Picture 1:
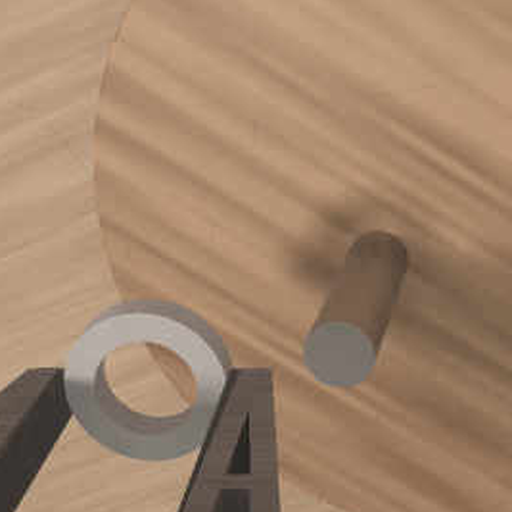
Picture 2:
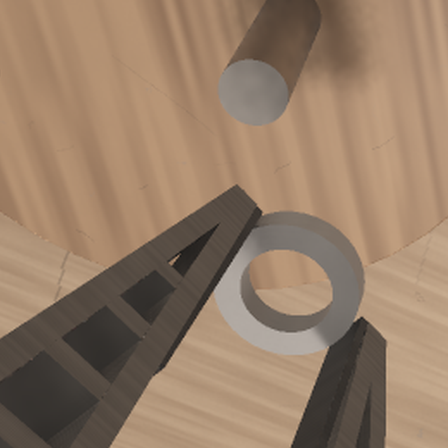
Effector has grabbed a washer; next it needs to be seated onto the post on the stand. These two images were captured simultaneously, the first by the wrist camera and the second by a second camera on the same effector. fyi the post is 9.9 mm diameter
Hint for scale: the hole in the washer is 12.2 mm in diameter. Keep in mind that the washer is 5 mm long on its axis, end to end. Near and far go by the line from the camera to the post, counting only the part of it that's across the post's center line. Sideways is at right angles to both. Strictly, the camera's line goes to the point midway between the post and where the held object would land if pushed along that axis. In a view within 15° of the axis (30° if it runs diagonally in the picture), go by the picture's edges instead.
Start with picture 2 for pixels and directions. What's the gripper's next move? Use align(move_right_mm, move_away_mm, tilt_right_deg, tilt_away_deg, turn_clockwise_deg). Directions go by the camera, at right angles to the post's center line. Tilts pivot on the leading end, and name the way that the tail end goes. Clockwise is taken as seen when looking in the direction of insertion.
align(-13.9, -14.1, 5, 2, 0)
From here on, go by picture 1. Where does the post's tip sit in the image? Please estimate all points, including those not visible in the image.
(339, 355)
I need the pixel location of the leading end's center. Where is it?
(154, 371)
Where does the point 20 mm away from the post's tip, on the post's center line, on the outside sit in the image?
(311, 422)
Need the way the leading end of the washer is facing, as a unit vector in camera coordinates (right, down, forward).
[0.00, -0.43, 0.90]
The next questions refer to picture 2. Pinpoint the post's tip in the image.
(253, 93)
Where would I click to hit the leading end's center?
(294, 275)
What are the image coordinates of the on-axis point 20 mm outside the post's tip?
(225, 147)
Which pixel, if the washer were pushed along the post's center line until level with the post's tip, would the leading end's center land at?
(313, 209)
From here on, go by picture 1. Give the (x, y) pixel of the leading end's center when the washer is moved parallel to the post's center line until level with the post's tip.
(200, 308)
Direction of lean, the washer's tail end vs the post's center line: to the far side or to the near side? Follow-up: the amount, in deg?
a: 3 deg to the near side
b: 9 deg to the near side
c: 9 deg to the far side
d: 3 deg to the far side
a
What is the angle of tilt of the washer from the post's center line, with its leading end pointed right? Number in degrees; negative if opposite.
-4
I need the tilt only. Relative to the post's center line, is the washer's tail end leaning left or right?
right
